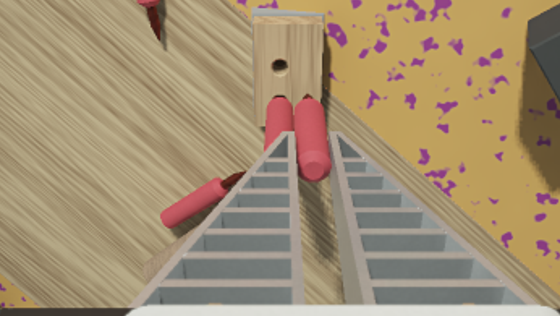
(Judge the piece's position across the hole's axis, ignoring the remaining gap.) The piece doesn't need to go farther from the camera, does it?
No, it doesn't.
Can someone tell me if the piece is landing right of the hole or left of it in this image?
It's landing right of it.
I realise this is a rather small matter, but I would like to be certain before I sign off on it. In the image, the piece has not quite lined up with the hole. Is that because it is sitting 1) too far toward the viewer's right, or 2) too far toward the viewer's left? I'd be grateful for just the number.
1
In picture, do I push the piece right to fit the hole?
No
